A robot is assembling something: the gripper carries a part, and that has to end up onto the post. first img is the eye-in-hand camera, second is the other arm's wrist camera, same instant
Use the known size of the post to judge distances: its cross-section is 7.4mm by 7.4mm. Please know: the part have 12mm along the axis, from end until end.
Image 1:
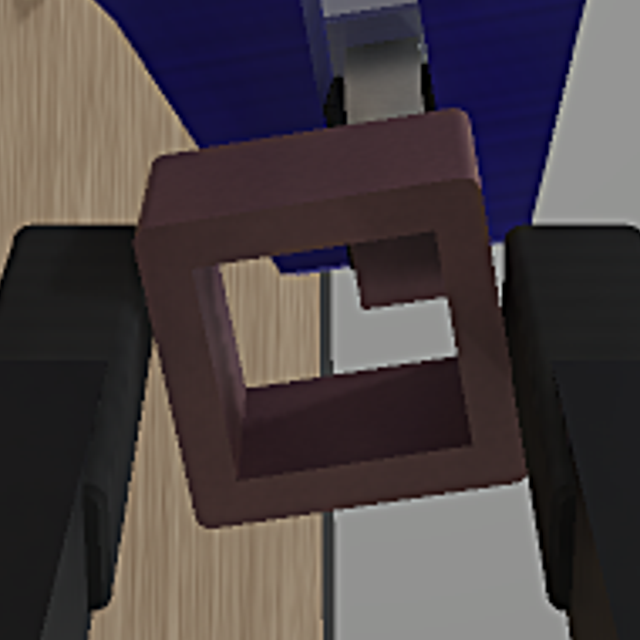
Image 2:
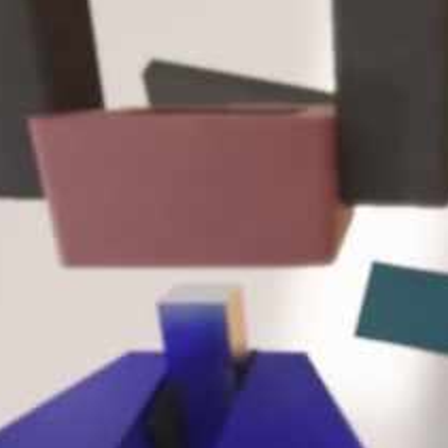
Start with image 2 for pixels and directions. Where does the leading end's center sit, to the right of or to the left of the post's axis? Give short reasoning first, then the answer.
Leading end at (229, 238), post at (200, 292)
Gap along the axis ≈ 6.6 mm
Pushed straight on, it lands at (236, 301)
Its miss has a component of 34.3 px right
Scale that way ≈ 9.59 px/mm
Offset = 34.3 / 9.59 = 3.6 mm
So: Right
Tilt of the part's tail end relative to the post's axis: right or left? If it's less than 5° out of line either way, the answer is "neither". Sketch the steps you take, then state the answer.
Leading end at (229, 238)
10 mm back along its center line: (218, 135)
If it were straight, that would be at (218, 135)
The difference has a component of 0.3 px left
At about 10.74 px/mm, that's 0.3 / 10.74 = 0.0 mm
Its tail end leans asin(0.0 / 10) = 0° that way
So: neither
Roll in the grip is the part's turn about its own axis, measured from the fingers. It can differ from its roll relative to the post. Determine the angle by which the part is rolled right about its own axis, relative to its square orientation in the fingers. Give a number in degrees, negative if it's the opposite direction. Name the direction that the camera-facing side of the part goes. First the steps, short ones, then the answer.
Across its leading end, its midline runs from (111, 239) to (348, 238)
Square in the fingers, that would run from (120, 234) to (344, 243)
So it's rolled about 10° right
So: +10
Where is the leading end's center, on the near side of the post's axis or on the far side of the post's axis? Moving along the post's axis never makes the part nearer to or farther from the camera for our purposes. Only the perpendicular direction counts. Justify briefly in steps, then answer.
Image 2: leading end at (229, 238), post at (200, 292)
Image 1: leading end at (334, 274), post at (399, 262)
Let g be the gap along the axis, d the offset away from image 2's camera, and s the offset to the right in image 2
s ≈ 3.6 mm
In image 2 it looks 5.1 mm out along the axis: 0.96 g + 0.27 d - 0.01 s = 5.1
In image 1 it looks 0.6 mm out along the axis: 0.47 g + 0.82 d + 0.34 s = 0.6
Solving: g = 6.6 mm, d = -4.6 mm
So: Near side
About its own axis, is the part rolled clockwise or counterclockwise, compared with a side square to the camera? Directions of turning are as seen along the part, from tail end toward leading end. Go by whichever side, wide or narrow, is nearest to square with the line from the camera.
Clockwise
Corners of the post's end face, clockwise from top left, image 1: (346, 228), (438, 213), (452, 296), (362, 310)
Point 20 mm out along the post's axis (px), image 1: (408, 399)
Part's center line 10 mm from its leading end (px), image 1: (334, 342)
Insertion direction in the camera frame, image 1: [0.01, -0.27, 0.96]
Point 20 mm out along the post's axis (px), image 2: (176, 96)
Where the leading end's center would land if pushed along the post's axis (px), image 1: (335, 234)
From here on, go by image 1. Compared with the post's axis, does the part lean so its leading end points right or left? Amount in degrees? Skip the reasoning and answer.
0°
